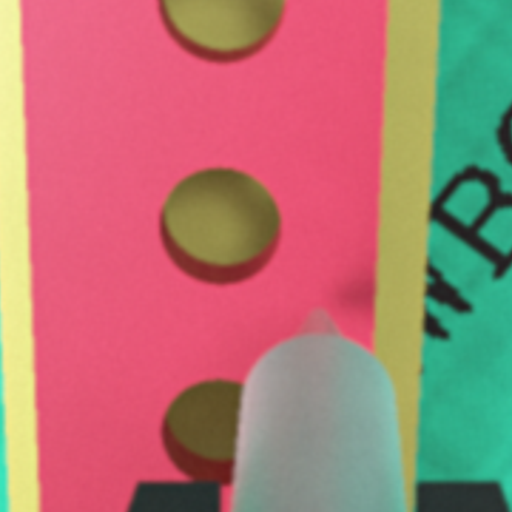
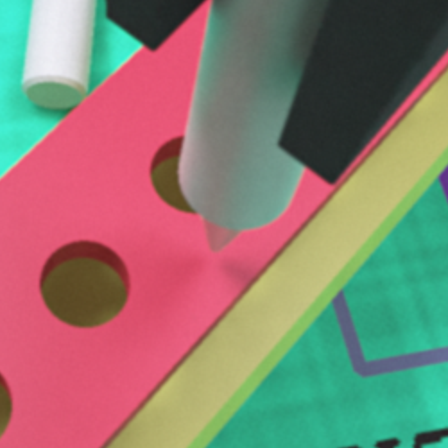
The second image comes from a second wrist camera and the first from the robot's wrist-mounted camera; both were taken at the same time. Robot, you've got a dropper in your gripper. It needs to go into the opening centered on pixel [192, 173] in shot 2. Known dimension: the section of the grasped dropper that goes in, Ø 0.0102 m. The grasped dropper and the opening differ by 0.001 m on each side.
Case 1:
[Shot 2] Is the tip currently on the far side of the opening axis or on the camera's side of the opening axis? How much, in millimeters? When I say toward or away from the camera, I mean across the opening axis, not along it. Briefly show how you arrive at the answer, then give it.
Shot 2: tip at (215, 245), opening at (192, 173)
Shot 1: tip at (318, 317), opening at (220, 227)
Let g be the gap along the axis, d the offset away from shot 2's camera, and s the offset to the right in shot 2
s ≈ 5.8 mm
In shot 2 it looks -8.5 mm out along the axis: 0.43 g + 0.9 d - 0.04 s = -8.5
In shot 1 it looks 7.5 mm out along the axis: 0.29 g - 0.81 d - 0.51 s = 7.5
Solving: g = 4.5 mm, d = -11.3 mm
Answer: Camera's side, 11.3 mm

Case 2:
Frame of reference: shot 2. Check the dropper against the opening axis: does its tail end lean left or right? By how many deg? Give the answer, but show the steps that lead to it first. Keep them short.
Tip at (215, 245)
50 mm back along its center line: (273, 56)
If it were straight, that would be at (281, 55)
The difference has a component of 7.9 px left
At about 10.67 px/mm, that's 7.9 / 10.67 = 0.7 mm
Its tail end leans asin(0.7 / 50) = 1° that way, so its tip points right
Answer: Left, 1°

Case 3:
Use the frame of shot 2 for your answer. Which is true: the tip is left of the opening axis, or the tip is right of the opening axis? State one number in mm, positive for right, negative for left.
5.8
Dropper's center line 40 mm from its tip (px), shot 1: (318, 491)
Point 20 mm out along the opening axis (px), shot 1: (211, 291)
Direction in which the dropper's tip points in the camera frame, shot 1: [0.00, -0.41, 0.91]
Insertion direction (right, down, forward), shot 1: [-0.01, -0.40, 0.92]
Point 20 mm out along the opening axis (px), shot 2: (209, 108)
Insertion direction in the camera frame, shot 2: [0.00, 0.52, 0.86]
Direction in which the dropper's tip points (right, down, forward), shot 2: [0.01, 0.52, 0.86]
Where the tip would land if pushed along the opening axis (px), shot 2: (211, 257)
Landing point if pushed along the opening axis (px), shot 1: (318, 302)
